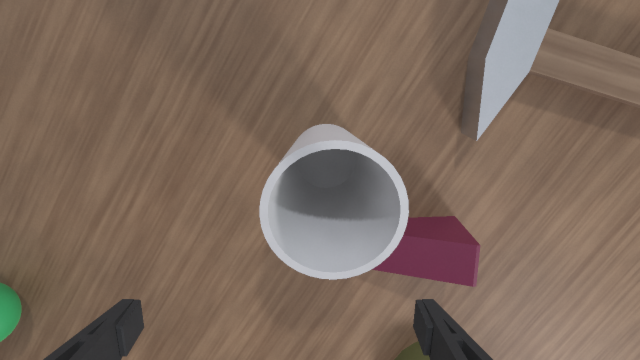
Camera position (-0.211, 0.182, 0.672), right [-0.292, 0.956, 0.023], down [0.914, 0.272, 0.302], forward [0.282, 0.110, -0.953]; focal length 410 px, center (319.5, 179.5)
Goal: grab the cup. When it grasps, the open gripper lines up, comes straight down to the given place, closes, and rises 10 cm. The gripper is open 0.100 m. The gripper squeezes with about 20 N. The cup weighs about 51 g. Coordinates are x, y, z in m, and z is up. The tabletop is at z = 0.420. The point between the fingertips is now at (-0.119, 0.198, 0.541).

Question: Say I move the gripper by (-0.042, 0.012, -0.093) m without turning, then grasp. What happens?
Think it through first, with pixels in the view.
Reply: Open fingertips: (243, 153) and (421, 155)
Their height above the table: 0.028 m
Way in: clear.
The fingers overlap it by 0.064 m from their tips.
Width at the pads: 0.057 m
Once gripped, the pads press on it head-on.
Weight: about 51 g
Center of mass: (329, 179), 0.010 m horizontally from the middle of where it's gripped
The pads can hold that.
Answer: It's held firmly, and lifts cleanly.

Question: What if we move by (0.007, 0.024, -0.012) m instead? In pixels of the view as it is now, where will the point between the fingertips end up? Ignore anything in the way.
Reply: (333, 324)

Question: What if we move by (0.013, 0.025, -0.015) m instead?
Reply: (332, 330)

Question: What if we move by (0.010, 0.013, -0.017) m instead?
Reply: (305, 314)

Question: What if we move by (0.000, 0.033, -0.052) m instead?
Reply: (350, 264)
